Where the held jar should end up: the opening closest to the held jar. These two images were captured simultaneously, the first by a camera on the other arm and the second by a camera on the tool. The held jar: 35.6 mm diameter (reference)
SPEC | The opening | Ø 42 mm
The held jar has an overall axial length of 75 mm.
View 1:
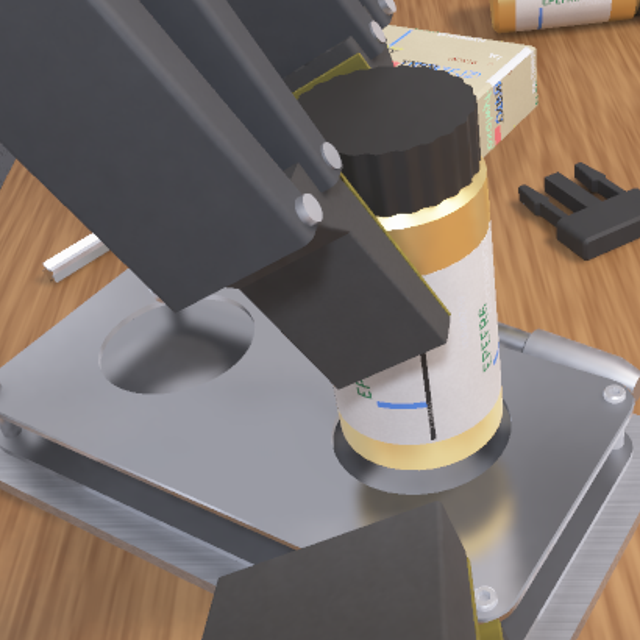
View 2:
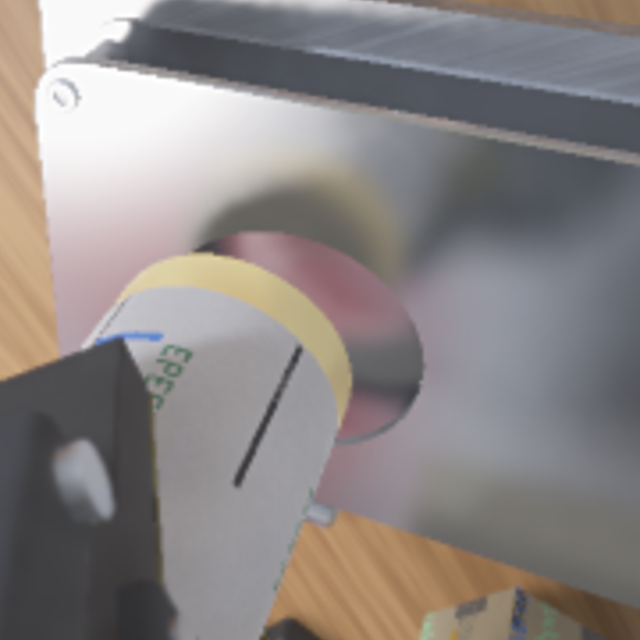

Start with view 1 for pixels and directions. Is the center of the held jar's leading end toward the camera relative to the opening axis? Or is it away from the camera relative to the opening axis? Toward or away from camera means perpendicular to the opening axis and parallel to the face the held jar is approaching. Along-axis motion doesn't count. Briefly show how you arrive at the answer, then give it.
View 1: leading end at (422, 417), opening at (420, 426)
View 2: leading end at (232, 350), opening at (285, 346)
Let g be the gap along the axis, d the offset away from view 1's camera, and s the offset to the right in view 1
s ≈ 0.5 mm
In view 1 it looks 2.0 mm out along the axis: 0.72 g + 0.69 d = 2.0
In view 2 it looks -6.5 mm across the axis (right is positive): 0.77 d - 0.63 s = -6.5
Solving: g = 10.5 mm, d = -8.0 mm
Answer: Toward
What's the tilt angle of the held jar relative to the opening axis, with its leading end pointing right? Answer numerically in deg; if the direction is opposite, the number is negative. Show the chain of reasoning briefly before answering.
Leading end at (422, 417)
50 mm back along its center line: (396, 226)
If it were straight, that would be at (396, 226)
The difference has a component of 0.0 px left
At about 5.28 px/mm, that's 0.0 / 5.28 = 0.0 mm
Its tail end leans asin(0.0 / 50) = 0° that way
Answer: 0
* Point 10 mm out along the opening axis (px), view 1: (416, 394)
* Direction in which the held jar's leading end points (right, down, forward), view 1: [0.11, 0.78, 0.62]
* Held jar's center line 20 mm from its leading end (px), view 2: (180, 445)
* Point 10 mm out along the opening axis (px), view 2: (265, 388)
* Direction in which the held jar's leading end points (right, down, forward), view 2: [0.41, -0.56, 0.72]
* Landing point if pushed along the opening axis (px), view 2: (256, 308)
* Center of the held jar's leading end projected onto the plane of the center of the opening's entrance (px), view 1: (426, 450)
